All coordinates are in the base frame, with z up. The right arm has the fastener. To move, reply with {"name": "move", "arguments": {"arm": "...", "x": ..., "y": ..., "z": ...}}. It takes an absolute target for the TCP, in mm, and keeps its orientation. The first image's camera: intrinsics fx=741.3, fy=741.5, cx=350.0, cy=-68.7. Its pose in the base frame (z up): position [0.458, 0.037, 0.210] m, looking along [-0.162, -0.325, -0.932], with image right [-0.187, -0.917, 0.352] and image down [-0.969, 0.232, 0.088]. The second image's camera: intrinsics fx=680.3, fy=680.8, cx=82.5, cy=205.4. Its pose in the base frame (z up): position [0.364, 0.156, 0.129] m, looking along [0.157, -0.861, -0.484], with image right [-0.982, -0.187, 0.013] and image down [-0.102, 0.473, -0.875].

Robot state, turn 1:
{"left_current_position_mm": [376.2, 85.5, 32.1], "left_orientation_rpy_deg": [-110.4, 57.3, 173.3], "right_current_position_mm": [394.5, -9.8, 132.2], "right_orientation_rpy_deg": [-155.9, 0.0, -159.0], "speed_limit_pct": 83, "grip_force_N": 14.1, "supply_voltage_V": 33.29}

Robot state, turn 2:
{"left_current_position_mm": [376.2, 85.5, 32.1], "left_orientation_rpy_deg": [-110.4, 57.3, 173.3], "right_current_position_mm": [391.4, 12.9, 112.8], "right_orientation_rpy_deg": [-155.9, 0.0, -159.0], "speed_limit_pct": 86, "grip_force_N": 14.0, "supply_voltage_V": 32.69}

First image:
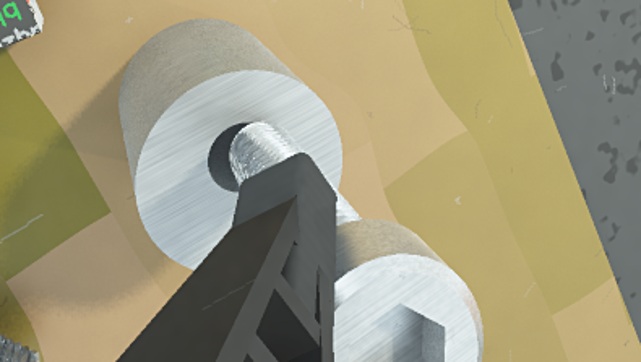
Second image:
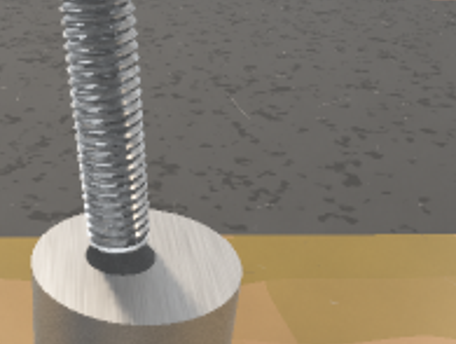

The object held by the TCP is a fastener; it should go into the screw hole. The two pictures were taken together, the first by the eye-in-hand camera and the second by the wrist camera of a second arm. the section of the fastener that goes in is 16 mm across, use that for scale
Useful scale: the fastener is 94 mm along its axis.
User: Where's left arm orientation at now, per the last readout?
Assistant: [-110.4, 57.3, 173.3]
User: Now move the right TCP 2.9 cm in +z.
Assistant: {"name": "move", "arguments": {"arm": "right", "x": 391.4, "y": 12.9, "z": 141.8}}
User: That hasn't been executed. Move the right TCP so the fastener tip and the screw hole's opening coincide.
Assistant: {"name": "move", "arguments": {"arm": "right", "x": 390.4, "y": 16.9, "z": 110.1}}
